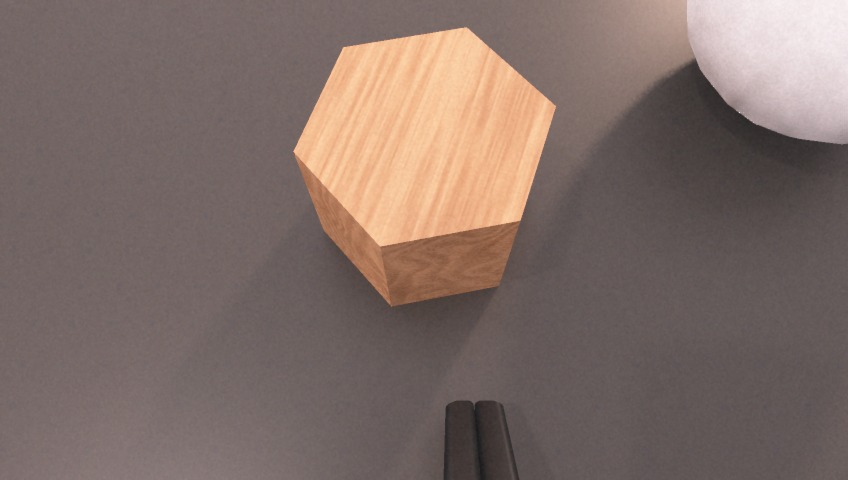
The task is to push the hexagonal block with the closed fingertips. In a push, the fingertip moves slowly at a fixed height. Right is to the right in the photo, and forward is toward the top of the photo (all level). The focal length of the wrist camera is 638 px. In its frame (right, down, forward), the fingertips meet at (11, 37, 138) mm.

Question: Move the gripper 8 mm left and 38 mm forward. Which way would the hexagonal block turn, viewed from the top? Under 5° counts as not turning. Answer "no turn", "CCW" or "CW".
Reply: no turn

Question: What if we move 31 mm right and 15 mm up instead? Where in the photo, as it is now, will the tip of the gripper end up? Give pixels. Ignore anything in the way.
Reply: (636, 399)

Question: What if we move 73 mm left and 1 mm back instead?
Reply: (135, 414)

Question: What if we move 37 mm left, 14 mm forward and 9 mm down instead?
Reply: (313, 354)
